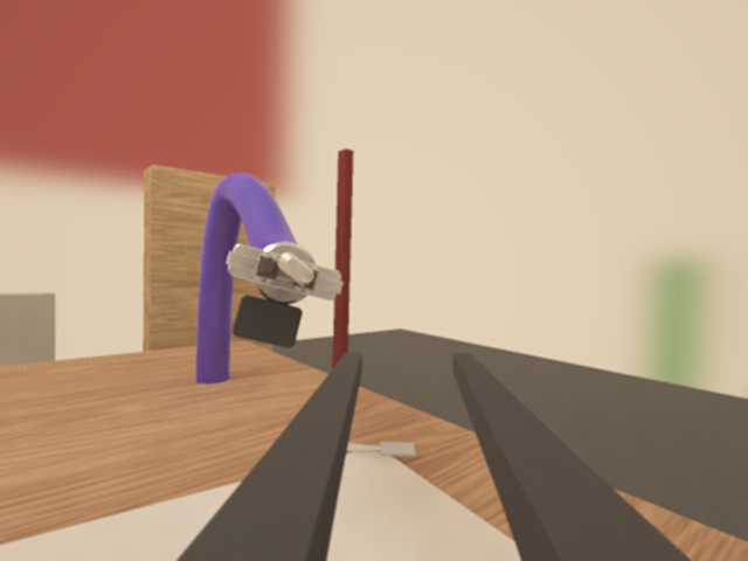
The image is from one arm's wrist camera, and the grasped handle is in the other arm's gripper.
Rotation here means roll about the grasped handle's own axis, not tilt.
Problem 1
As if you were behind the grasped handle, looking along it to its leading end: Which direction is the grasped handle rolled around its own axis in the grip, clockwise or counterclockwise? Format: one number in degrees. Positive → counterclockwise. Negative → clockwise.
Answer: 24.1

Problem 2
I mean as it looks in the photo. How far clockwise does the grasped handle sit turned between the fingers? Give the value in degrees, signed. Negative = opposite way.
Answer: 24.1

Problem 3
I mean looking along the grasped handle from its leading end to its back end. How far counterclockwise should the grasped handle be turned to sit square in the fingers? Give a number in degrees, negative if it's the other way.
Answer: 24.1

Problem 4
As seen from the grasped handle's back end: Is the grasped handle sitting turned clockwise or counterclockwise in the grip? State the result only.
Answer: Counterclockwise

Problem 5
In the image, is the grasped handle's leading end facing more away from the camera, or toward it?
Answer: Toward
